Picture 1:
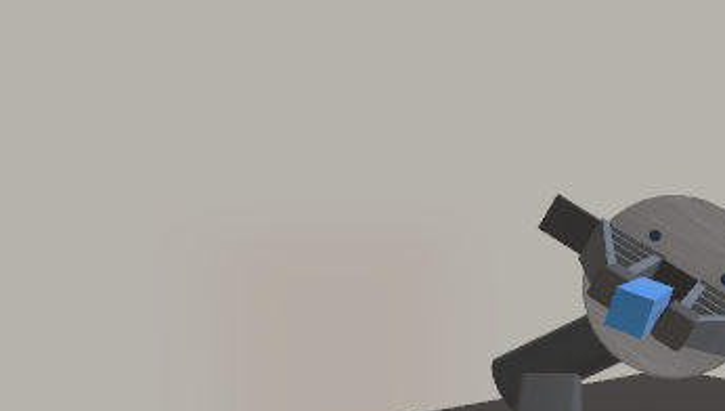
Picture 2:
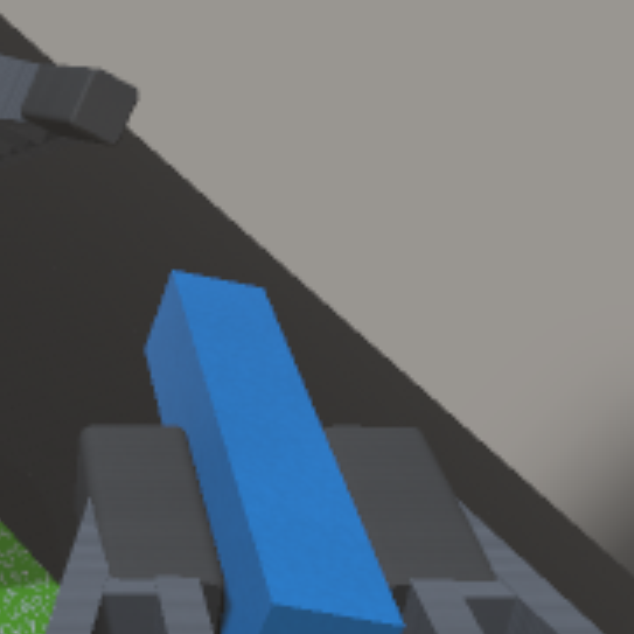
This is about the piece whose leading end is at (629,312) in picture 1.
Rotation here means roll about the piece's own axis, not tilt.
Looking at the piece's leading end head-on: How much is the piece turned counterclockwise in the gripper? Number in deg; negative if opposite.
12

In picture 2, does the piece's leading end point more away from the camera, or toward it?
Away

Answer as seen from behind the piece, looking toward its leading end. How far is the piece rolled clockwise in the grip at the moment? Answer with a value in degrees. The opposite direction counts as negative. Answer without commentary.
12

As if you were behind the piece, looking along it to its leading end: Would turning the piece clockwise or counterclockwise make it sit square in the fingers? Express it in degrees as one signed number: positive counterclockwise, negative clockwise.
12

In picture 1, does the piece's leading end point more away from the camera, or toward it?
Toward

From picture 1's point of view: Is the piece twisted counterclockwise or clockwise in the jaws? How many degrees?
Counterclockwise, 12 degrees
